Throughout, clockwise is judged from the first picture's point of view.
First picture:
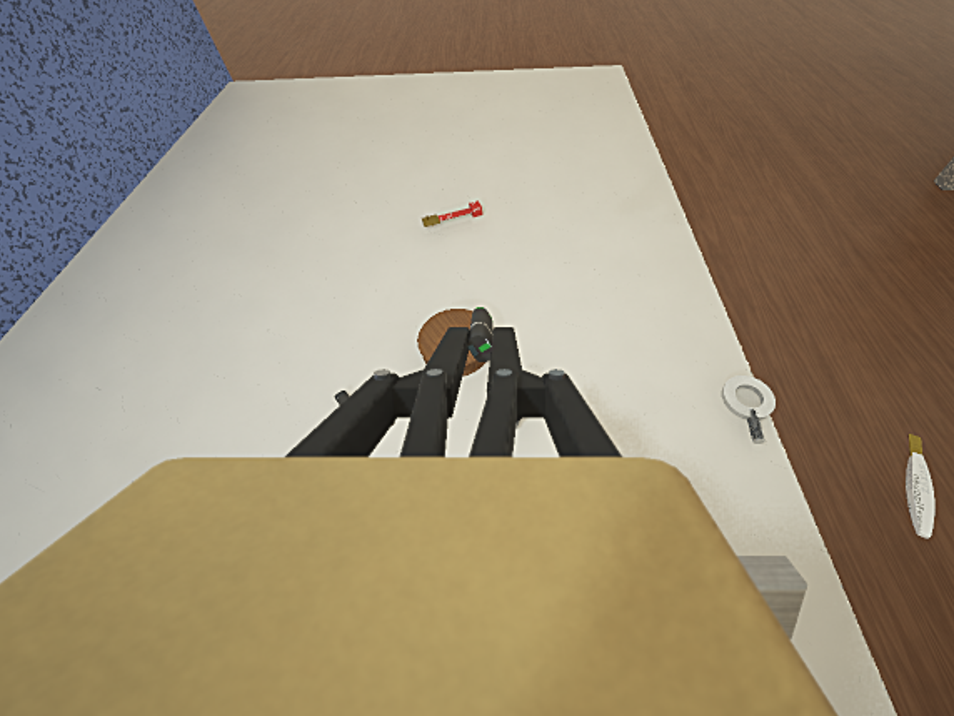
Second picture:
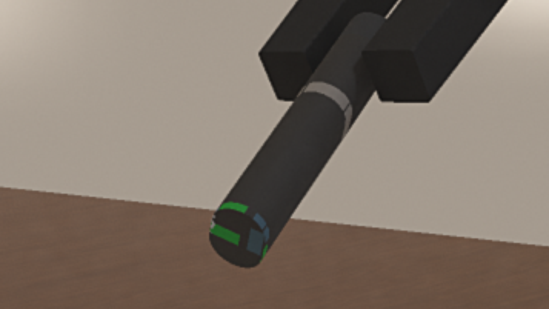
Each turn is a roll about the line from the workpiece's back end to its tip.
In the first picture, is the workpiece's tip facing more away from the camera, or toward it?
away
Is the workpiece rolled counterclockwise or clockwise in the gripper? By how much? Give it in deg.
counterclockwise, 30.4 degrees
